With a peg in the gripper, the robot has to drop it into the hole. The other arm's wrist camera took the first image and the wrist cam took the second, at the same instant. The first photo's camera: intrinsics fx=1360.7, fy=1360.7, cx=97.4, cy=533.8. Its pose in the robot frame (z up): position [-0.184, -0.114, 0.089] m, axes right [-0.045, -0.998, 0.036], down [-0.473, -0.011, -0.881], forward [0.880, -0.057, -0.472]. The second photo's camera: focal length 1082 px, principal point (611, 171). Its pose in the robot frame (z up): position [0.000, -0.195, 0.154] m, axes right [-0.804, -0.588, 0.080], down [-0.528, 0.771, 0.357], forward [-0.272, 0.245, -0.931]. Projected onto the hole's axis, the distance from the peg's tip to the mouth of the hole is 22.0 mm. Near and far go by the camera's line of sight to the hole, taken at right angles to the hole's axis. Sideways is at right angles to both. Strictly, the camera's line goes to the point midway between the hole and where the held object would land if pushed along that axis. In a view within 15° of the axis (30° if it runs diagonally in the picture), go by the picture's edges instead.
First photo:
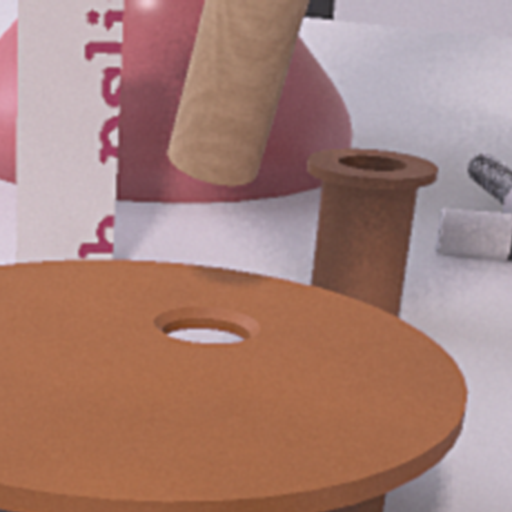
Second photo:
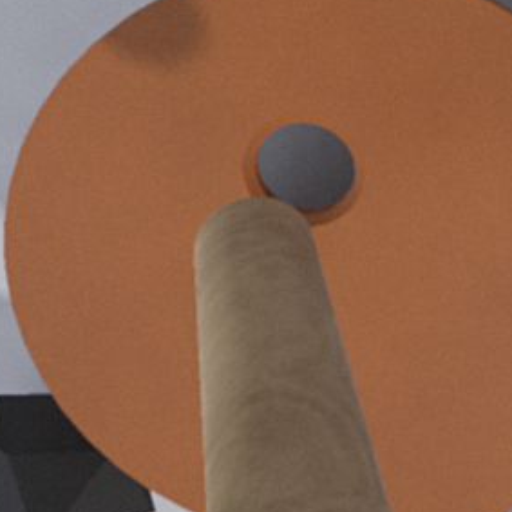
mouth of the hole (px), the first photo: (207, 324)
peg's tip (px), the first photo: (212, 162)
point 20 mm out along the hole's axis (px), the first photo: (218, 179)
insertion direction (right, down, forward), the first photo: [-0.04, 0.88, 0.47]
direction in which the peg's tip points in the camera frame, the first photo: [-0.19, 0.73, 0.65]
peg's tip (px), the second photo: (255, 249)
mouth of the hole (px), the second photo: (303, 172)
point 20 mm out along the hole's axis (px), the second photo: (269, 239)
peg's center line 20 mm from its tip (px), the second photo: (270, 342)
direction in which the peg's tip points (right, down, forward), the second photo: [-0.35, -0.35, 0.87]
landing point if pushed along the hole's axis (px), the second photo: (295, 174)
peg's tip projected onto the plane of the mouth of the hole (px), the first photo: (200, 322)

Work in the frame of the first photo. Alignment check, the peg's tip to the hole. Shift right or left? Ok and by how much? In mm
1 mm right

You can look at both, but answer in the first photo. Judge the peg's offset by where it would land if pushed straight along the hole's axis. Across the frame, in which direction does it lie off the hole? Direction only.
left

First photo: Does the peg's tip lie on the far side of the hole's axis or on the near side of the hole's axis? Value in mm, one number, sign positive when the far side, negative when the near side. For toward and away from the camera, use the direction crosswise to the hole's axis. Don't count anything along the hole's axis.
1

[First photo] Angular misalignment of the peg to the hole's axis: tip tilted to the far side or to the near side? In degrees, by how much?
12° to the far side

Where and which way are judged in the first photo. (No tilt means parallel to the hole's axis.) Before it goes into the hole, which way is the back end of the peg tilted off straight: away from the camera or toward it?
The back end is tilted 12° toward the camera.

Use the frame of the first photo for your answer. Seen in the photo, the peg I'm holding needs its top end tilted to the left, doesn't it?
Yes
